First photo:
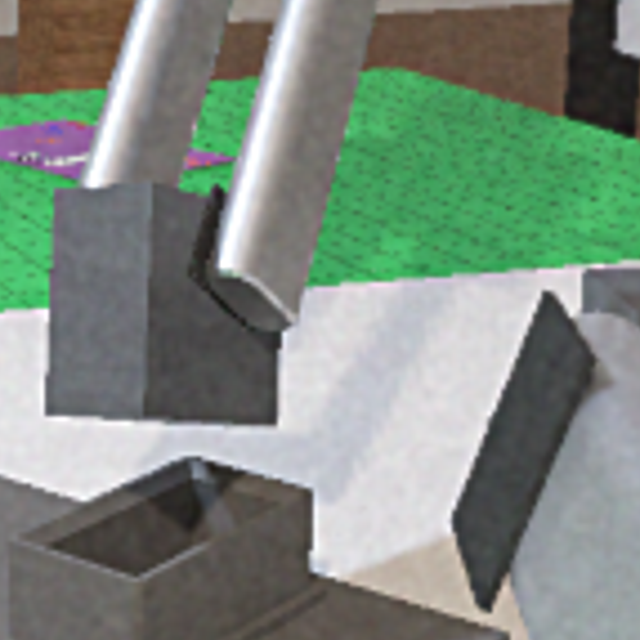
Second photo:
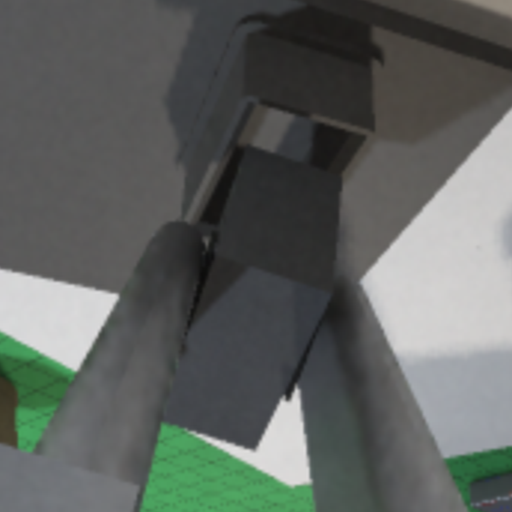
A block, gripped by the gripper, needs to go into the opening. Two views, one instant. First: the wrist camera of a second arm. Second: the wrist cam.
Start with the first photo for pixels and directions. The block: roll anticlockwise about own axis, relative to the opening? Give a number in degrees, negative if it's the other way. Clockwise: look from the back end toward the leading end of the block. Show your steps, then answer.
Across its leading end, its midline runs from (117, 420) to (214, 422)
Matched to the opening, that would run from (120, 420) to (212, 422)
So it's rolled about 4° anticlockwise
Answer: 4
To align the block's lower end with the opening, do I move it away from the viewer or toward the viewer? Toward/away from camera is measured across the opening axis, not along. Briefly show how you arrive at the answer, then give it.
The first photo: leading end at (165, 421), opening at (165, 513)
The second photo: leading end at (262, 242), opening at (268, 188)
Let g be the gap along the axis, d the offset away from the first photo's camera, and s the offset to the right in the first photo
s ≈ 0.0 mm
In the first photo it looks 12.8 mm out along the axis: 0.93 g + 0.38 d = 12.8
In the second photo it looks 9.2 mm out along the axis: 0.78 g - 0.59 d - 0.21 s = 9.2
Solving: g = 13.1 mm, d = 1.7 mm
Answer: toward
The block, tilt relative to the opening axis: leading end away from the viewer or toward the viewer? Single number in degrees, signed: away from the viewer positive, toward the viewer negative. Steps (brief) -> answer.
If it were straight, the block would be seen about 70° from end-on
It's seen about 91° from end-on
Its back end leans 91 - 70 = 21° away from the viewer, so its leading end points toward the viewer
Answer: -21
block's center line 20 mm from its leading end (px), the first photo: (170, 279)
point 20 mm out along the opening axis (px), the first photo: (165, 378)
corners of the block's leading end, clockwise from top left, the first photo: (44, 415), (143, 417), (278, 427), (184, 425)
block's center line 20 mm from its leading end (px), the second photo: (247, 314)
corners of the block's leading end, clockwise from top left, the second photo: (247, 143), (342, 177), (276, 326), (193, 298)
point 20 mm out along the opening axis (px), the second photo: (264, 280)
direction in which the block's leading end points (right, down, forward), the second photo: [0.13, -0.61, 0.78]
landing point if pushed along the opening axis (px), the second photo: (265, 182)
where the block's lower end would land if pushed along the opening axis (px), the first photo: (165, 508)
